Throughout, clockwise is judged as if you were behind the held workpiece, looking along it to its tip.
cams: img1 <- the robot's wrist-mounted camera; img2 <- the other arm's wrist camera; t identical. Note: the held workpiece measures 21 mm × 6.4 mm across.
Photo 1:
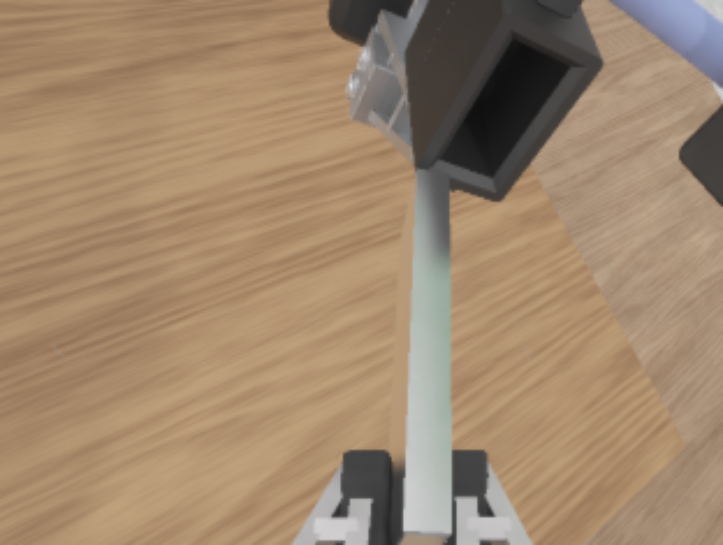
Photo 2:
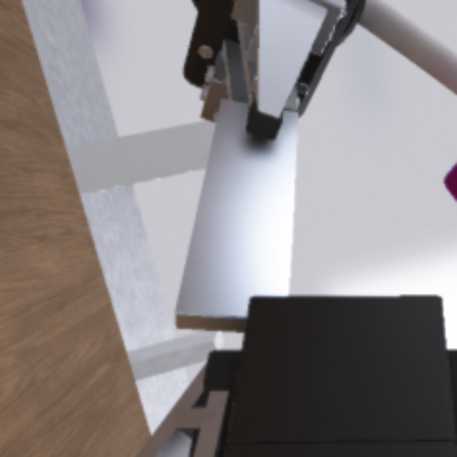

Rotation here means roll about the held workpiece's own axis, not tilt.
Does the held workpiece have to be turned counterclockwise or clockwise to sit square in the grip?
Counterclockwise
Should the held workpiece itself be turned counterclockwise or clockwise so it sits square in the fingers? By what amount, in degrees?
Counterclockwise, 12°
